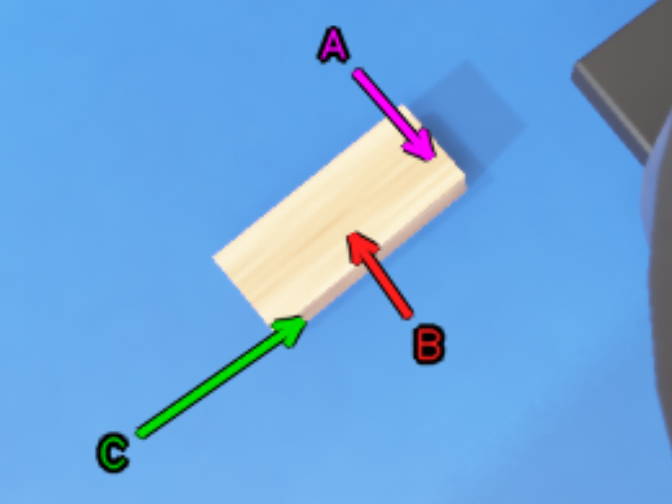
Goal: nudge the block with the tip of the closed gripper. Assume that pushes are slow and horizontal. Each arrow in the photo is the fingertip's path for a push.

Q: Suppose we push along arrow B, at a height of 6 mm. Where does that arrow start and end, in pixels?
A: From (407, 314) to (353, 237)

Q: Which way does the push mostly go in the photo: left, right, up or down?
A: up

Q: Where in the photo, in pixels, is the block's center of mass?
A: (343, 223)

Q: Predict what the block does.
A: It slides along with almost no turn.
